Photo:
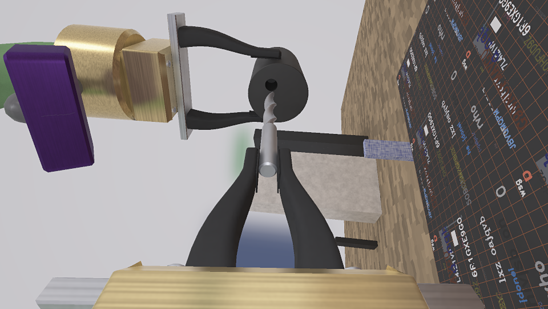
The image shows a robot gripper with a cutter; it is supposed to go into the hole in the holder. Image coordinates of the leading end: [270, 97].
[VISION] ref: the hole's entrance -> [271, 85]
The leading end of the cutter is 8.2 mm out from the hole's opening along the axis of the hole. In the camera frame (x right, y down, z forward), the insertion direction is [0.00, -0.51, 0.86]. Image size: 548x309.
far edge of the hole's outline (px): [271, 91]
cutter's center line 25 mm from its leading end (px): [270, 111]
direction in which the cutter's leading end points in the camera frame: [0.01, -0.56, 0.83]
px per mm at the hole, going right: 1.3
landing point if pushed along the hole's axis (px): [270, 93]

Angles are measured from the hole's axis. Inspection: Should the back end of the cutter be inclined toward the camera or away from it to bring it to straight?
The back end should be inclined 3° toward the camera.

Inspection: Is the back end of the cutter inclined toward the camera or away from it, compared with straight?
The back end is inclined 3° away from the camera.

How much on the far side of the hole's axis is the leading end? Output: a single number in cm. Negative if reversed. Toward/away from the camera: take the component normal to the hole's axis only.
+0.64

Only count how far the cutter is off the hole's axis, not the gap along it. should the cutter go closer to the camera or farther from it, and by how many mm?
closer to the camera, 6.4 mm

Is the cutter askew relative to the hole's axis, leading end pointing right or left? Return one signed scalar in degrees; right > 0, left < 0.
+1
